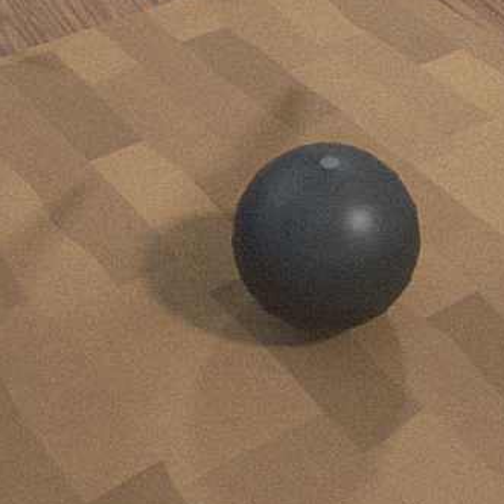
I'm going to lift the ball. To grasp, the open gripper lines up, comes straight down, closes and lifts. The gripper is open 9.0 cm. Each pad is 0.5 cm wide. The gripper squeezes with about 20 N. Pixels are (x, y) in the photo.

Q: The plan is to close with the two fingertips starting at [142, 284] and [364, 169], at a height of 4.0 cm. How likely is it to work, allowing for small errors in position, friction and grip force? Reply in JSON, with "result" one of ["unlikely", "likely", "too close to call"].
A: {"result": "too close to call"}
